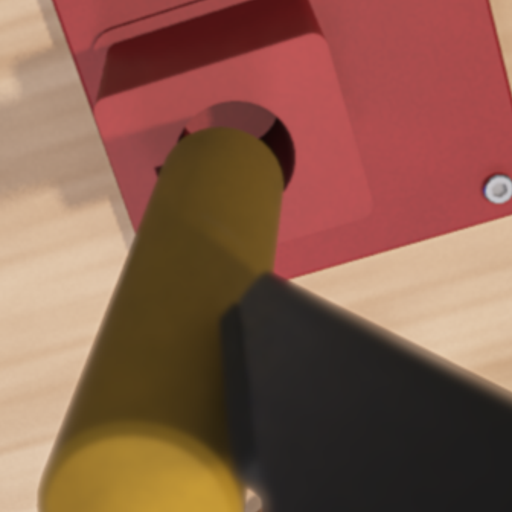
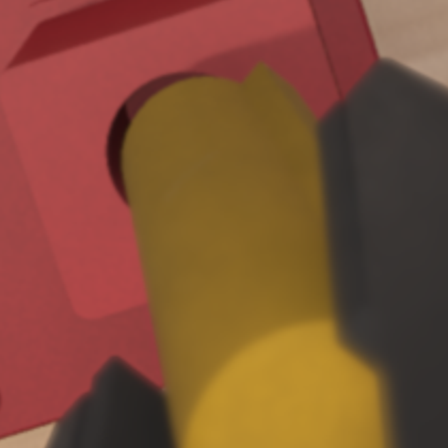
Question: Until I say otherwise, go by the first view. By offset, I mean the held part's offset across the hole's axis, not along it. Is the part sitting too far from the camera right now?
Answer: Yes
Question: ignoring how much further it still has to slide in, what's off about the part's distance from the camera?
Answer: it's too far
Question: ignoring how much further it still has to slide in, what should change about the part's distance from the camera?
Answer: make it closer
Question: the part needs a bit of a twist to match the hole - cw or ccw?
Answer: cw
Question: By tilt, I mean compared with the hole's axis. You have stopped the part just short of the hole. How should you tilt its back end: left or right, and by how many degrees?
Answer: Right, 6°
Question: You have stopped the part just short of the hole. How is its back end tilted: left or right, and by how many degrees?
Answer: Left, 6°
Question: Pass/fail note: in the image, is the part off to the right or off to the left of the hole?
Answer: Off to the left
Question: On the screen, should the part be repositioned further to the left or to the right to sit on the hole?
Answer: It should be repositioned further to the right.
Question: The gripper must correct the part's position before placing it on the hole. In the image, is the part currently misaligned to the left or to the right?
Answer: To the left
